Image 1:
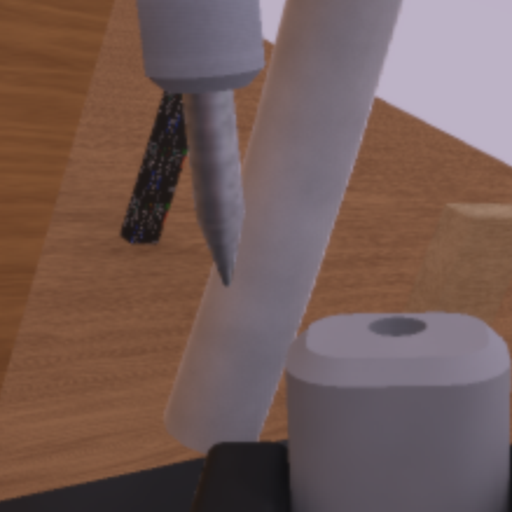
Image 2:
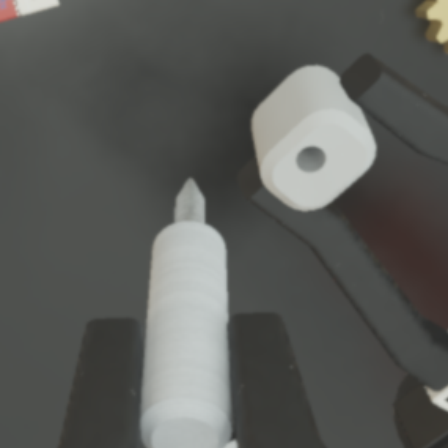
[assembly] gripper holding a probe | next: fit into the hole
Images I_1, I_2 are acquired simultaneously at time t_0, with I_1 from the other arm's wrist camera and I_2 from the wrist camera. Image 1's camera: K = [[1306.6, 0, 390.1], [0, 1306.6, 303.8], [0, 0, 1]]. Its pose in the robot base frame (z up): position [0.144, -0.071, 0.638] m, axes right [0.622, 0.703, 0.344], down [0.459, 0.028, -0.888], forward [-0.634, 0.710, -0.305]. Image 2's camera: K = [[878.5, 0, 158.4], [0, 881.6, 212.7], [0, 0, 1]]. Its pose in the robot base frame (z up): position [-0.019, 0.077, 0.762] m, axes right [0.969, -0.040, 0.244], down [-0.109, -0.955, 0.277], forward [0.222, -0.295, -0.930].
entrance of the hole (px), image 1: (397, 326)
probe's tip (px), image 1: (227, 285)
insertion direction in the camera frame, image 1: [0.02, 0.95, 0.31]
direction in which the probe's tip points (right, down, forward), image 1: [0.06, 0.95, 0.30]
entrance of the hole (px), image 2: (310, 159)
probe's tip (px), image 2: (190, 179)
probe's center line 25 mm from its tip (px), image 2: (189, 248)
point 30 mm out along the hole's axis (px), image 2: (333, 237)
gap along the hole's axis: 0.2 mm
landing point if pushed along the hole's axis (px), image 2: (190, 179)
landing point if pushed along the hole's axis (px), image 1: (227, 286)
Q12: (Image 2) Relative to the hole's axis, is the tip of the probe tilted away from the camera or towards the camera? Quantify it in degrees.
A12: 1.3 deg towards
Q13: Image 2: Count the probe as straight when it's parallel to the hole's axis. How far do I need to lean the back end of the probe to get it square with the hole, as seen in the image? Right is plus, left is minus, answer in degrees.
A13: 2.3°
